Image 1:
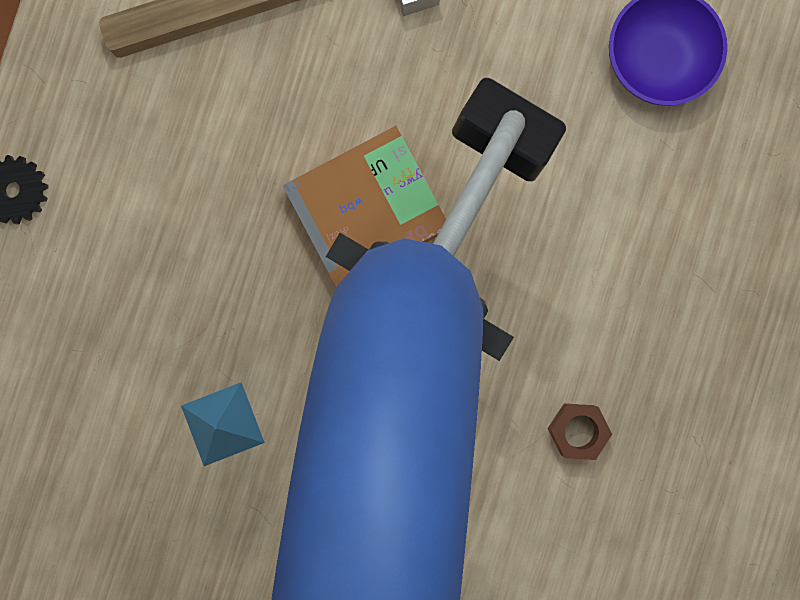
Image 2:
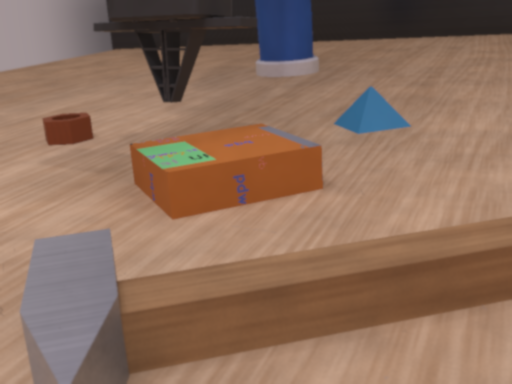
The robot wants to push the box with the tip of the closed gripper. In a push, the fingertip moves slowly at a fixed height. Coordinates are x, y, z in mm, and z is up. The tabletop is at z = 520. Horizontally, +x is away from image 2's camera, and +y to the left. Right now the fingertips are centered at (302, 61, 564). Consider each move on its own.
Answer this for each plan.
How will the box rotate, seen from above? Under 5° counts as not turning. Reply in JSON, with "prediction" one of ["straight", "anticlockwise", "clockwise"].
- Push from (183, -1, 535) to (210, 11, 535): {"prediction": "straight"}
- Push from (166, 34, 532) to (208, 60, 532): {"prediction": "clockwise"}
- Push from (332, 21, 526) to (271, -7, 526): {"prediction": "clockwise"}
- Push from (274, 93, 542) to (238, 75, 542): {"prediction": "anticlockwise"}
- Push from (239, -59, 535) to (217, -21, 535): {"prediction": "clockwise"}
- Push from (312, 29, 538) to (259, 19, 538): {"prediction": "clockwise"}
